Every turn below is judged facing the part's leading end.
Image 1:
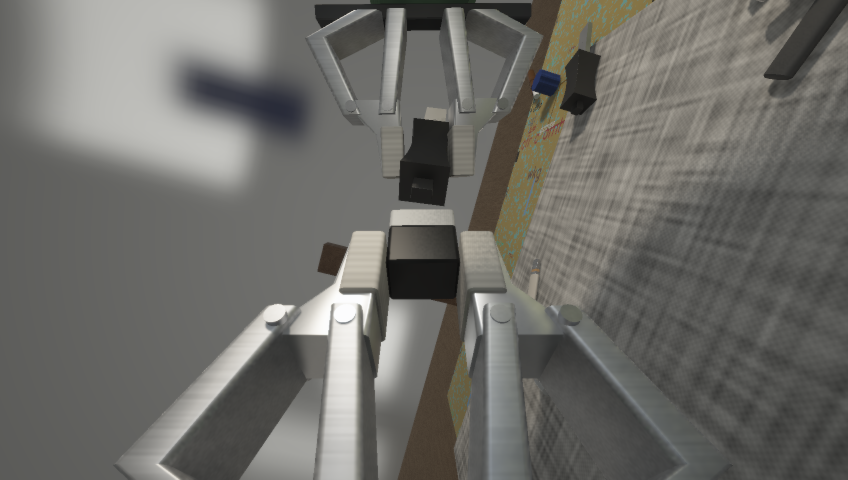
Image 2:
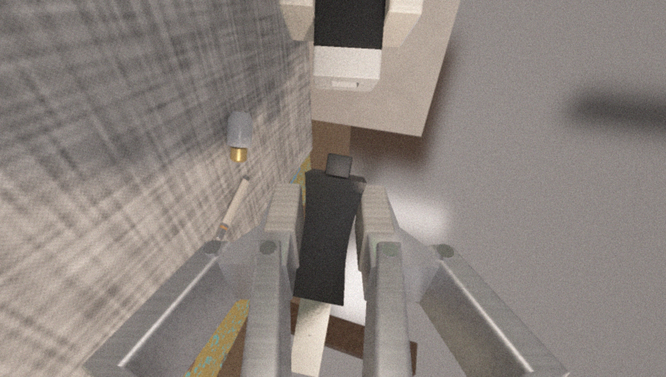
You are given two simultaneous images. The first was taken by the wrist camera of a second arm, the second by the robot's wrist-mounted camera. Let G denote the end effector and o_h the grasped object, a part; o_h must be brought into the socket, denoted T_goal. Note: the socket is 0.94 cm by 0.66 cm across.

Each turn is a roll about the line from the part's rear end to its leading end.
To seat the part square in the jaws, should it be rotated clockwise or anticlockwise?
anticlockwise
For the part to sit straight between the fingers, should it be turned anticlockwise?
yes
